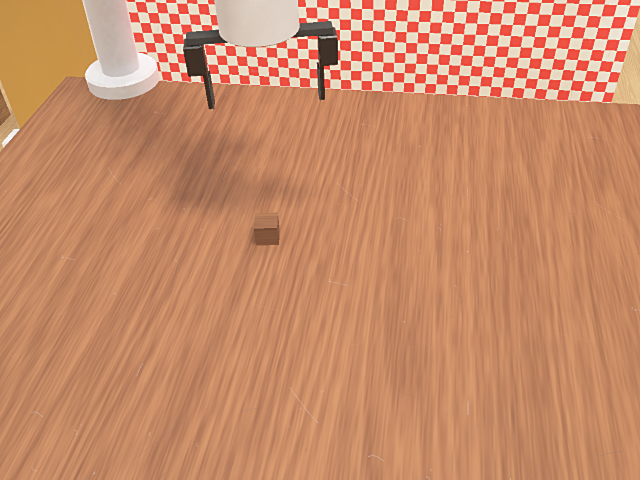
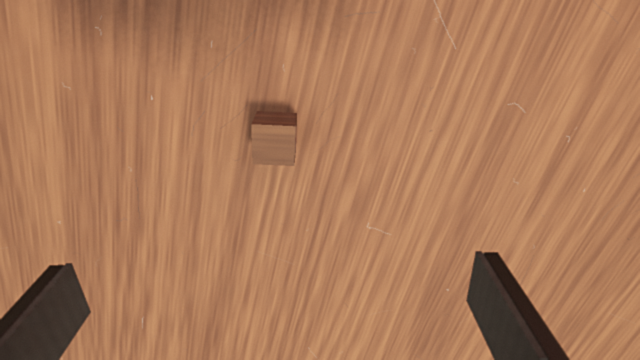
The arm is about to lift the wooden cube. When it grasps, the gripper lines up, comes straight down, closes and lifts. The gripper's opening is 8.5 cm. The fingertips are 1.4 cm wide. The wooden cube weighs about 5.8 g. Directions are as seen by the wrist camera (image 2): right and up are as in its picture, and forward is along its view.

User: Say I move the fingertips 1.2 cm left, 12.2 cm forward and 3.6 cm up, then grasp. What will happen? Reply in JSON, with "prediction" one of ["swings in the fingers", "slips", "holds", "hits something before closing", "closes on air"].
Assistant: {"prediction": "holds"}
